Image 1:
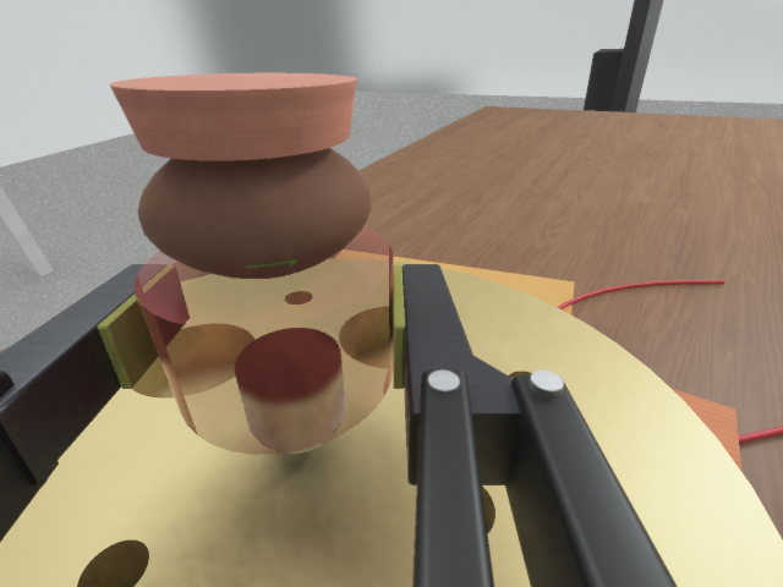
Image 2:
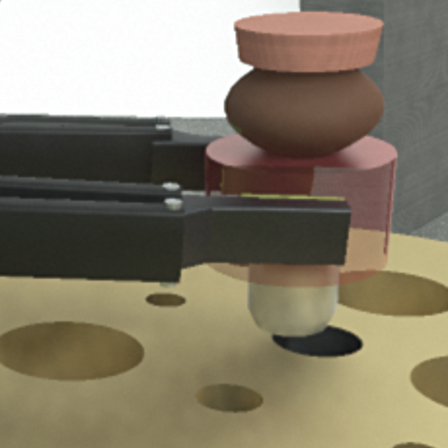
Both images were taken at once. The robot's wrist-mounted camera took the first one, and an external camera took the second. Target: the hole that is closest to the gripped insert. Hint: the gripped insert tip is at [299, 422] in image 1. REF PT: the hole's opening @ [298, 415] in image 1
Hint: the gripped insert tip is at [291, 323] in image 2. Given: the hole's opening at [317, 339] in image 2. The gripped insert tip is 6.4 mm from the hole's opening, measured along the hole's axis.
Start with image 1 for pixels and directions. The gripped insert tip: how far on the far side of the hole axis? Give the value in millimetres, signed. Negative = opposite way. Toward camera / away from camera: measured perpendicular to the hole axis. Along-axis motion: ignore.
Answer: -9.8
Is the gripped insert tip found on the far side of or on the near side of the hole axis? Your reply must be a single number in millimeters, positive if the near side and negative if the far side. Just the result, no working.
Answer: 9.8
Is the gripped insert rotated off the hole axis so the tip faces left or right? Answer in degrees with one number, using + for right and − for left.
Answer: 0.9
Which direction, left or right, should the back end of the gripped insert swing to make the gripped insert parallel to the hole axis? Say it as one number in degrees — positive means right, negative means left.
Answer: 0.9
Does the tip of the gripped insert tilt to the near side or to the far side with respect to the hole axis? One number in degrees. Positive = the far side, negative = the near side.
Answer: 2.7
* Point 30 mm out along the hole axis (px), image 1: [286, 338]
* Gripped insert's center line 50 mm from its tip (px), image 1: [274, 273]
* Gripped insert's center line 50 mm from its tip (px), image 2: [299, 163]
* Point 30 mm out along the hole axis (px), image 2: [328, 248]
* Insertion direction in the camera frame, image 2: [-0.03, 0.89, 0.45]
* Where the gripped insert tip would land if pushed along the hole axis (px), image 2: [288, 342]
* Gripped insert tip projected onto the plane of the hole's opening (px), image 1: [302, 438]
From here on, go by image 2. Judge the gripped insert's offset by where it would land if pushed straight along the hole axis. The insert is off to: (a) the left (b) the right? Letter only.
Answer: a
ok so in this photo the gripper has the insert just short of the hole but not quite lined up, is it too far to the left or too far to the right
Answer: too far to the left
